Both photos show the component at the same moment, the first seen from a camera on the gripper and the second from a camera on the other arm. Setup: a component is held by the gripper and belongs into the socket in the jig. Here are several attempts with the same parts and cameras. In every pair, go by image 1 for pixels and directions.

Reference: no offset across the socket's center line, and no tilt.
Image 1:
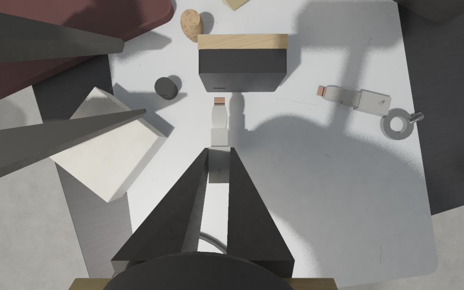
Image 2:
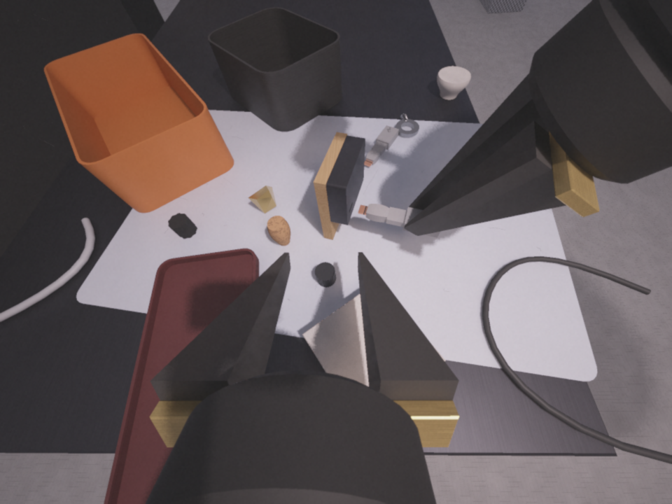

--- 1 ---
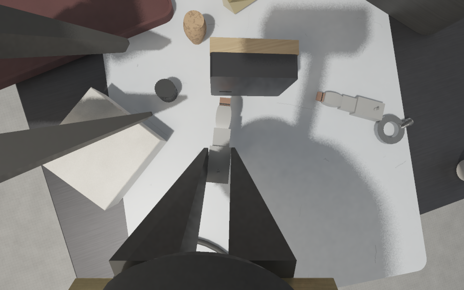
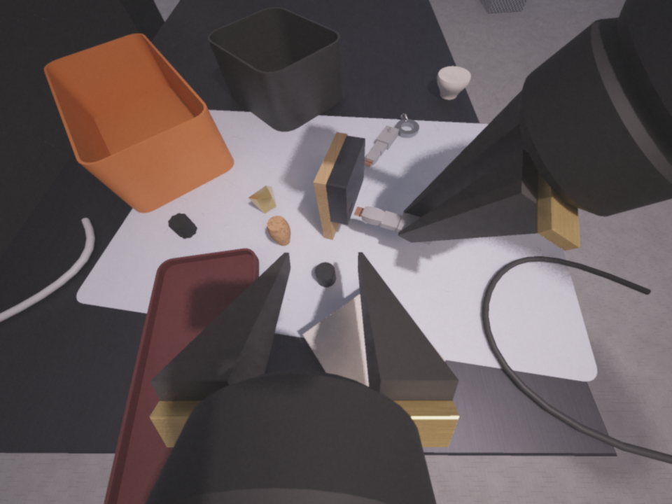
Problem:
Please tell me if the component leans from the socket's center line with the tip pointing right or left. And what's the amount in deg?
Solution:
Right, 6°

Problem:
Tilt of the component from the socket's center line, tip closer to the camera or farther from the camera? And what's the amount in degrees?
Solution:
Farther, 1°

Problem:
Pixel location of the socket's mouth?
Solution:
(225, 91)

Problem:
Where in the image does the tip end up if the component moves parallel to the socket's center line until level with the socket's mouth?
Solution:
(225, 92)

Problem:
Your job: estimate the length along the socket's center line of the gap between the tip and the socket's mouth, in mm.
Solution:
4.2 mm

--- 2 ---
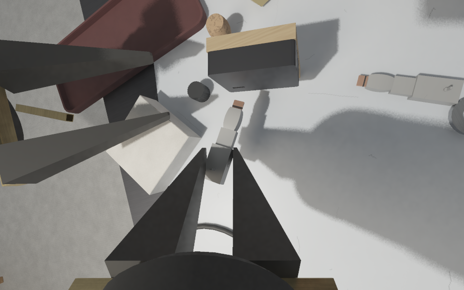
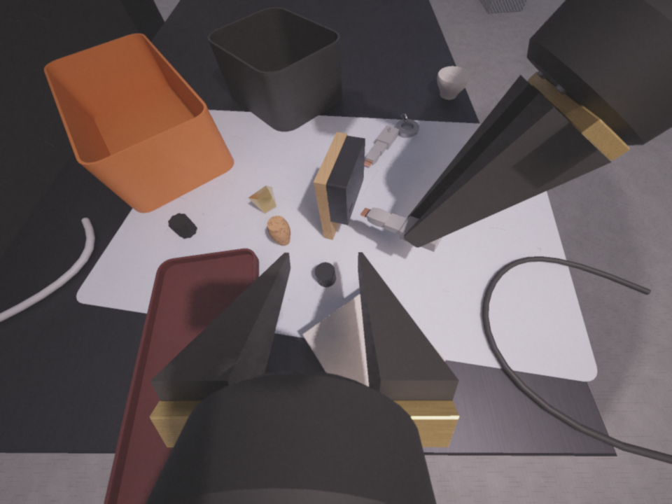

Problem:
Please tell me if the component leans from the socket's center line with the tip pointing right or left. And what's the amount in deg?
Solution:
Right, 19°

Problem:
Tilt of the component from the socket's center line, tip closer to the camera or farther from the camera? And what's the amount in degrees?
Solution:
Farther, 4°

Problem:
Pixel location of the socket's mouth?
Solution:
(238, 87)

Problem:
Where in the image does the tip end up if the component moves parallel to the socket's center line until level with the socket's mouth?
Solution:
(239, 88)

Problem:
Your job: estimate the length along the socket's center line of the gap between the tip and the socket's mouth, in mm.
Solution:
10.5 mm

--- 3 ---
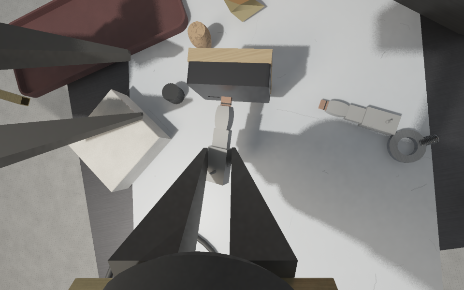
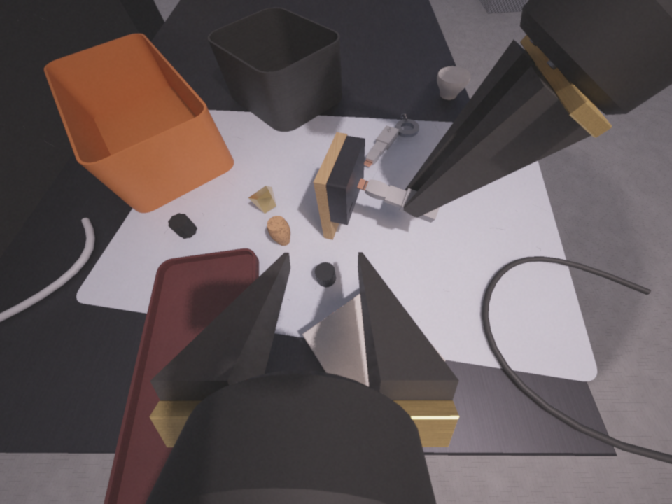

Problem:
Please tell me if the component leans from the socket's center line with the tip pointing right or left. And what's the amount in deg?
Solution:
Right, 1°

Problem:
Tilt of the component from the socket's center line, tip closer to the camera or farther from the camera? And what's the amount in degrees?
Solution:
Closer, 10°

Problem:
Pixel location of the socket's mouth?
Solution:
(214, 96)

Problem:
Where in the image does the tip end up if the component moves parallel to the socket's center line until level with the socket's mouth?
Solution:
(227, 92)

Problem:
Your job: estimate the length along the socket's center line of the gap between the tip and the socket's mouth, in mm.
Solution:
3.1 mm

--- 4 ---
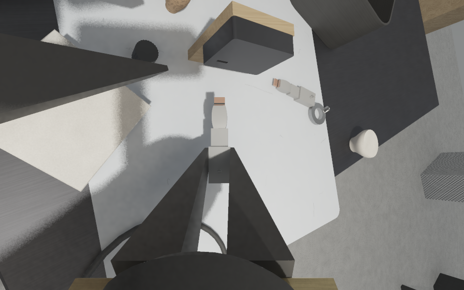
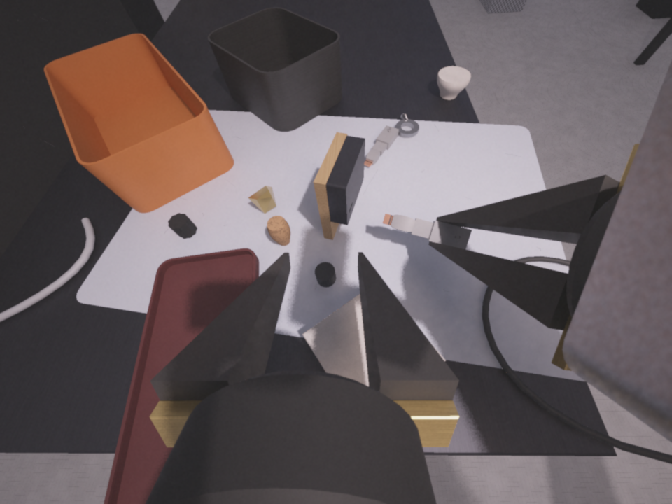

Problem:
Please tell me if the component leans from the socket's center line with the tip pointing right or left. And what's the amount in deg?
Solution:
Right, 3°

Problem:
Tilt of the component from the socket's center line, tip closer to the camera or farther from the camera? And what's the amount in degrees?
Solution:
Closer, 2°

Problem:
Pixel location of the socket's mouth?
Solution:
(222, 61)

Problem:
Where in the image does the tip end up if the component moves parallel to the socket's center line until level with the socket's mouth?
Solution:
(217, 60)

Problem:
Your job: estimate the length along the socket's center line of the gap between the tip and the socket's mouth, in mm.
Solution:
29.8 mm

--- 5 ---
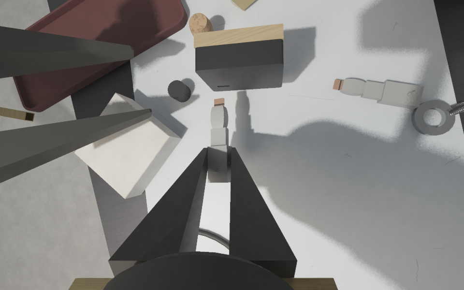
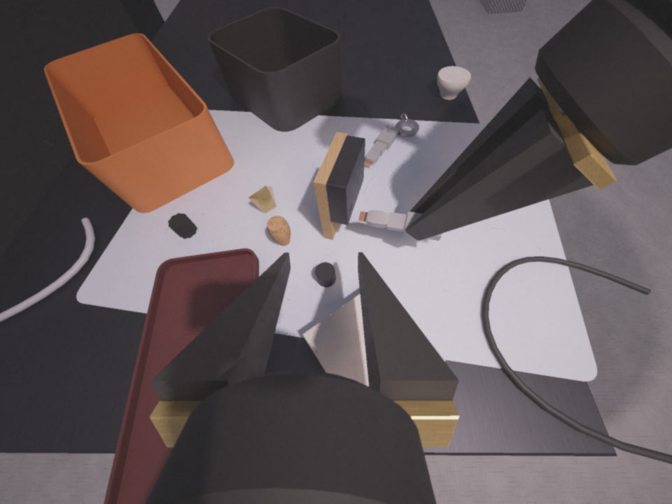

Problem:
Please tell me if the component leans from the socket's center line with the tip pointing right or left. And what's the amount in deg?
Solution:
0°

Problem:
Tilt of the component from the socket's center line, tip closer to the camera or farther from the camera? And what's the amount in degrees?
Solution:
Farther, 4°

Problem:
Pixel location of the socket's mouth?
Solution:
(223, 86)

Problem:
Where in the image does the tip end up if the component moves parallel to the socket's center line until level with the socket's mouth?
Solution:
(219, 88)

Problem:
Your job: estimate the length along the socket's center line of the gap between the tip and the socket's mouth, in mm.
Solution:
8.9 mm
